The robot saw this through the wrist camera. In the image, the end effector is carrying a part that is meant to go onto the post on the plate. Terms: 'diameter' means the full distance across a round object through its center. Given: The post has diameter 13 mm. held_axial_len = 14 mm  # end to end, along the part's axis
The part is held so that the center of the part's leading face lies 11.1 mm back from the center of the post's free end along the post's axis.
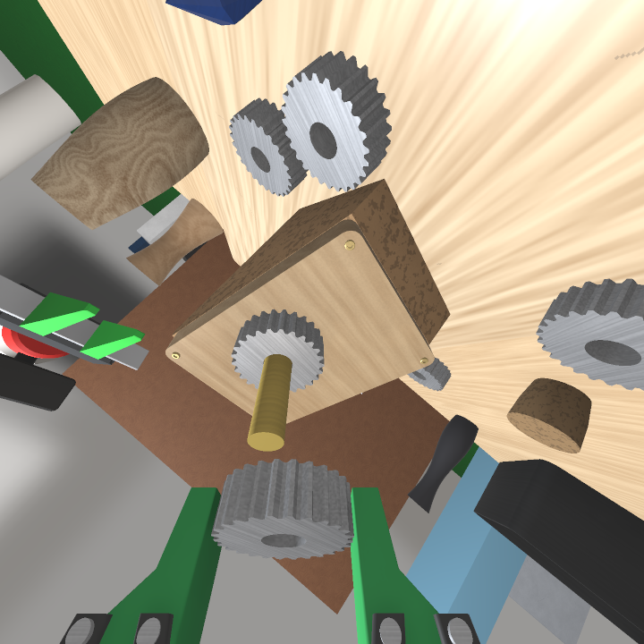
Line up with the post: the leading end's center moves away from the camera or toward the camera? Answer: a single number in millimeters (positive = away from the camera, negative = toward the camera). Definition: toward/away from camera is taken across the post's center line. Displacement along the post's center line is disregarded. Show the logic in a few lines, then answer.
Leading end at (287, 488), post at (265, 442)
Gap along the axis ≈ 11.1 mm
Pushed straight on, it lands at (290, 456)
Its miss has a component of 12.2 px away from the camera
Scale that way ≈ 1.38 px/mm
Offset = 12.2 / 1.38 = 8.8 mm
Answer: -8.8
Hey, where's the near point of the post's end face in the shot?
(266, 432)
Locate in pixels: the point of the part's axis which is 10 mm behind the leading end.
(285, 524)
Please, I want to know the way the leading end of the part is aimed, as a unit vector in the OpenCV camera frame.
[0.00, -0.61, 0.80]
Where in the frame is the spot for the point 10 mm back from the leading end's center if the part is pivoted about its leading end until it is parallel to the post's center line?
(285, 524)
